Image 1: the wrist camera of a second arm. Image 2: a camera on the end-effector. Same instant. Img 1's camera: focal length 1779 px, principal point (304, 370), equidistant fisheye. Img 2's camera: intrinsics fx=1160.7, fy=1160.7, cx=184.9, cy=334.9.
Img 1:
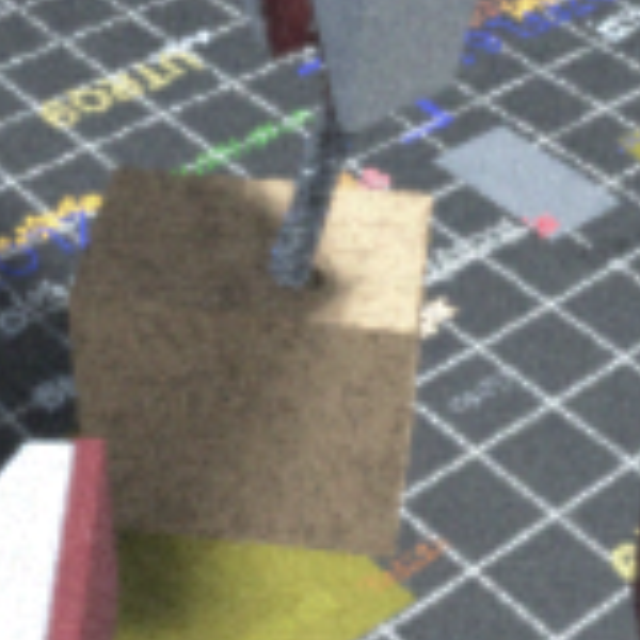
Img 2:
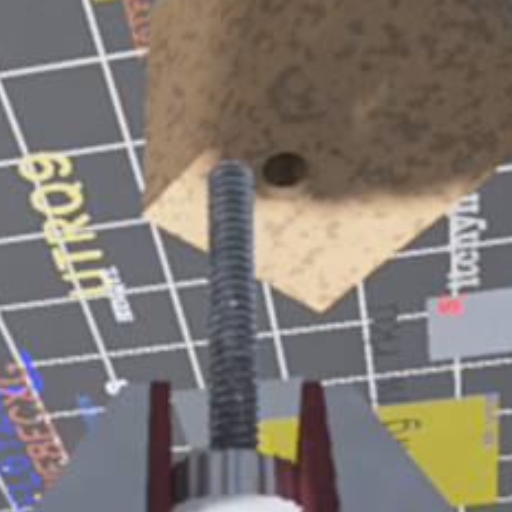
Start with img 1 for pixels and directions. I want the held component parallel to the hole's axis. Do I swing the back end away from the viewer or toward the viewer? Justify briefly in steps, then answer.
If it were straight, the held component would be seen about 50° from end-on
It's seen about 59° from end-on
Its back end leans 59 - 50 = 9° away from the viewer, so its tip points toward the viewer
Answer: Toward
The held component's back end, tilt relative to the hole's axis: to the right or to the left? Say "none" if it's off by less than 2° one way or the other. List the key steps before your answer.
Tip at (287, 276)
20 mm back along its center line: (325, 156)
If it were straight, that would be at (289, 162)
The difference has a component of 35.2 px to the right
At about 7.43 px/mm, that's 35.2 / 7.43 = 4.7 mm
Its back end leans asin(4.7 / 20) = 14° that way, so its tip points to the left
Answer: Right
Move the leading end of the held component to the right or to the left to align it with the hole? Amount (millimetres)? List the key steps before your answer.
Tip at (287, 276), hole at (305, 270)
Gap along the axis ≈ 7.5 mm
Pushed straight in, it lands at (287, 315)
Its miss has a component of 16.9 px to the left
Scale that way ≈ 6.85 px/mm
Offset = 16.9 / 6.85 = 2.5 mm
Answer: Right, 2.5 mm
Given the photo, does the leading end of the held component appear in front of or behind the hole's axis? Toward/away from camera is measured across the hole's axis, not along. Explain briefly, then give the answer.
Img 1: tip at (287, 276), hole at (305, 270)
Img 2: tip at (229, 172), hole at (285, 177)
Let g be the gap along the axis, d the offset away from img 1's camera, and s the offset to the right in img 1
s ≈ -2.5 mm
In img 1 it looks -0.9 mm out along the axis: 0.77 g + 0.64 d = -0.9
In img 2 it looks -6.8 mm across the axis (right is positive): 0.8 d - 0.6 s = -6.8
Solving: g = 7.5 mm, d = -10.4 mm
Answer: In front
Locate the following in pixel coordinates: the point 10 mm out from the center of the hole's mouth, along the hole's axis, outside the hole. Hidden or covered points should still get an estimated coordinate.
(306, 217)
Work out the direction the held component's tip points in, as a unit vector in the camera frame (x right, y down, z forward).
[-0.26, 0.79, 0.56]
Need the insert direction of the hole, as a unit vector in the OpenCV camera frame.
[-0.02, 0.73, 0.68]
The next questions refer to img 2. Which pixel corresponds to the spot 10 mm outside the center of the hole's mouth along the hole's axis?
(290, 229)
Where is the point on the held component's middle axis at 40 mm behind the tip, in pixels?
(234, 482)
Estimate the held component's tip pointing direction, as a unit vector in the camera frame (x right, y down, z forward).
[0.00, -0.91, 0.42]
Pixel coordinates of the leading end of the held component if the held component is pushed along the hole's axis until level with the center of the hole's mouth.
(228, 134)
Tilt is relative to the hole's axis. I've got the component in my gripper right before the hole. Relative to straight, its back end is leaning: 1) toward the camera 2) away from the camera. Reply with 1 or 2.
2
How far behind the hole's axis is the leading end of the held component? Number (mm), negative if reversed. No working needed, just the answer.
-8.0
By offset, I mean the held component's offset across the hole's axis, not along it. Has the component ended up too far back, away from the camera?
No
